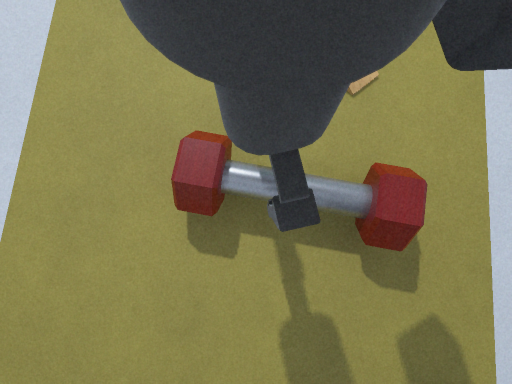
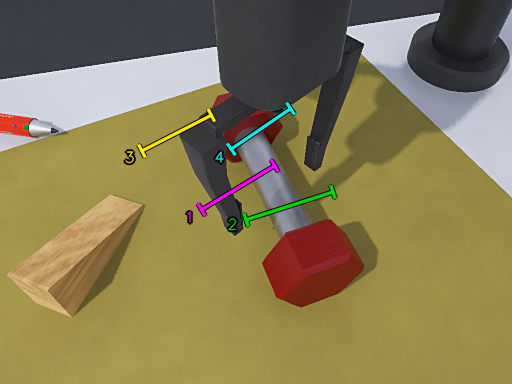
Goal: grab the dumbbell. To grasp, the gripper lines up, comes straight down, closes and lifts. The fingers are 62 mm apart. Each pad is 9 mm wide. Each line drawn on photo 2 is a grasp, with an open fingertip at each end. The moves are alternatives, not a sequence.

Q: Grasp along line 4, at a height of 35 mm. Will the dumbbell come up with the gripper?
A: No.

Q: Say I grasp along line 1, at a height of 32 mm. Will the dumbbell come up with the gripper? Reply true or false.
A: false

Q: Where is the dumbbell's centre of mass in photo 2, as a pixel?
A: [273, 186]
